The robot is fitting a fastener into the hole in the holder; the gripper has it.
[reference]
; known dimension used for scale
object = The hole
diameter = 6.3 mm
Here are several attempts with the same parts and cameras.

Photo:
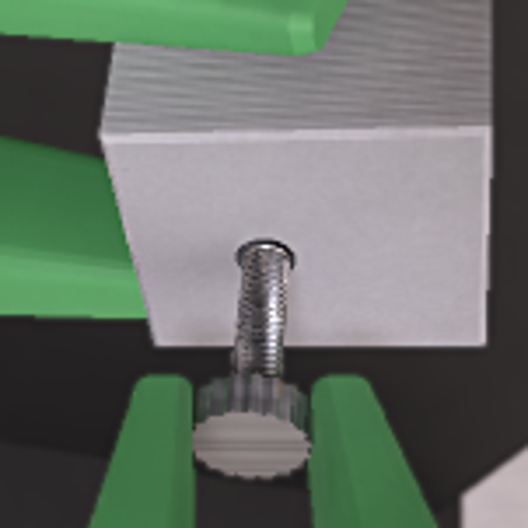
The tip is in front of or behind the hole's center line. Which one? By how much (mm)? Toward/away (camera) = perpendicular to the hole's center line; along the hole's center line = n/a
0 mm
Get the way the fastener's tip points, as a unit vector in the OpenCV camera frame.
[0.09, -0.86, 0.51]

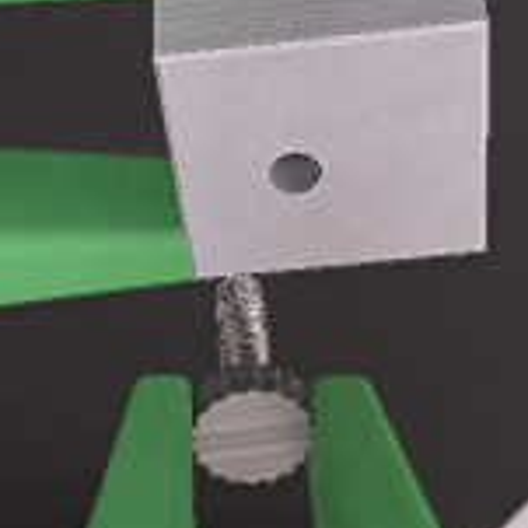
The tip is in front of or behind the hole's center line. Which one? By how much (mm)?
6 mm in front
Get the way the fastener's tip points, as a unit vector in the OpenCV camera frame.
[-0.05, -0.69, 0.72]

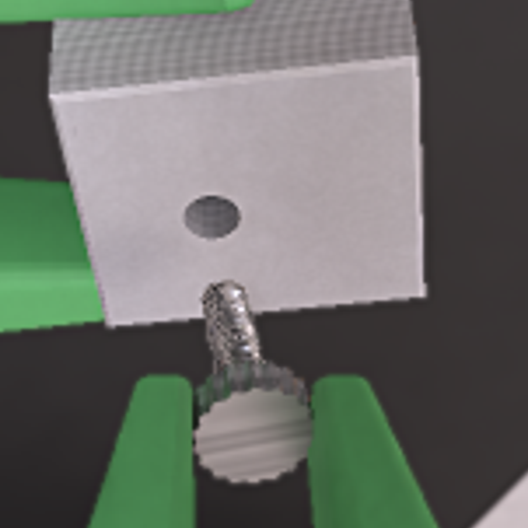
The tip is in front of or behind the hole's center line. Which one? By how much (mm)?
3 mm behind
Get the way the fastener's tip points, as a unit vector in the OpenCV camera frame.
[-0.13, -0.67, 0.73]
